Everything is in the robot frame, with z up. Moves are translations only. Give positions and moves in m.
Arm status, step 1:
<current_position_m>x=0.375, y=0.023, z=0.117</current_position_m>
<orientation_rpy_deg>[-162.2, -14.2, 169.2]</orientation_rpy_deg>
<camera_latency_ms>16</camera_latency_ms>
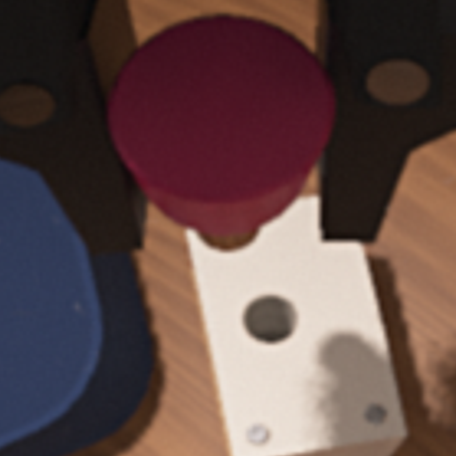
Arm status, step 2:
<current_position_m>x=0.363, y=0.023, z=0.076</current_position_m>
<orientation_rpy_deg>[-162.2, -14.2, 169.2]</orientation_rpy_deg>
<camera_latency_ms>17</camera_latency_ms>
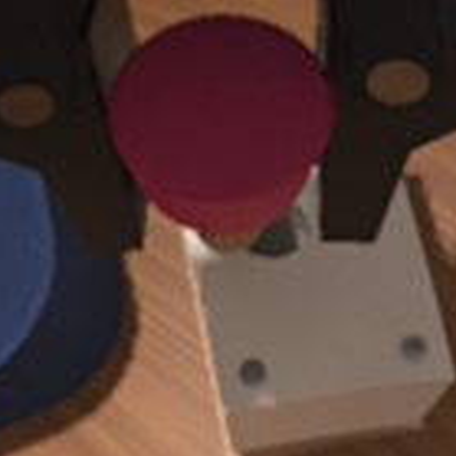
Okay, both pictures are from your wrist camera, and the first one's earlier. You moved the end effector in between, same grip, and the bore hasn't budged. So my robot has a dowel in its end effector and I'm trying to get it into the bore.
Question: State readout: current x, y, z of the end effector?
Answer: x=0.363, y=0.023, z=0.076
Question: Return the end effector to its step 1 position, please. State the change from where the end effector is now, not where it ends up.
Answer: x=0.012, y=0.000, z=0.041
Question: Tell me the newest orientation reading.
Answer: [-162.2, -14.2, 169.2]
